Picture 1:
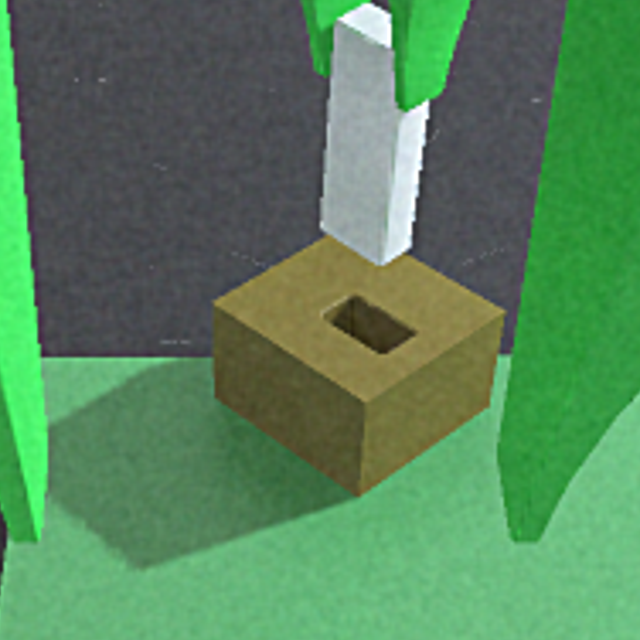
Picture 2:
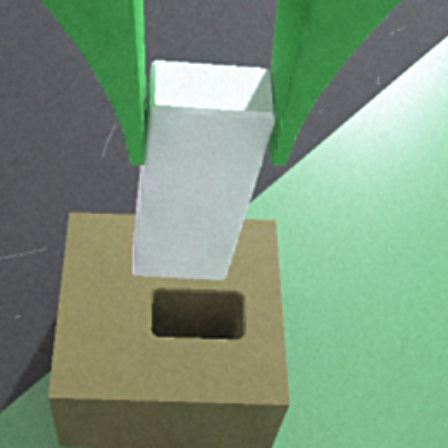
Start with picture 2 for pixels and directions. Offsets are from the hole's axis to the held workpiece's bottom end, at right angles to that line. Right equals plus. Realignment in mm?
5.1 mm
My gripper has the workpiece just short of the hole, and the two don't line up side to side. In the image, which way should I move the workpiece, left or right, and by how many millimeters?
Right, 5.1 mm
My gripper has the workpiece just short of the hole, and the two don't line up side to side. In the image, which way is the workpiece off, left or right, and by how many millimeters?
Left, 5.1 mm
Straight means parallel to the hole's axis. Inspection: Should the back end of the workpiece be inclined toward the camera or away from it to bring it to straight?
The back end should be inclined 2° away from the camera.
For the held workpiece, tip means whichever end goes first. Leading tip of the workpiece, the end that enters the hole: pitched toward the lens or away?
Away
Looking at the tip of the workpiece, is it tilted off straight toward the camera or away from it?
Away
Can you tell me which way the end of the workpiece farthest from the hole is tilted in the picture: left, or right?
Right
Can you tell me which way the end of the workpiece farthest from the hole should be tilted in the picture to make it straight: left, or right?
Left
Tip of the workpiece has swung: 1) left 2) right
1
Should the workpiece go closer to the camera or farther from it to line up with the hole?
Closer
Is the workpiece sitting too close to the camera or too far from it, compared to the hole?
Too far
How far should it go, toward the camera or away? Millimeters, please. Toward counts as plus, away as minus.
+1.9 mm
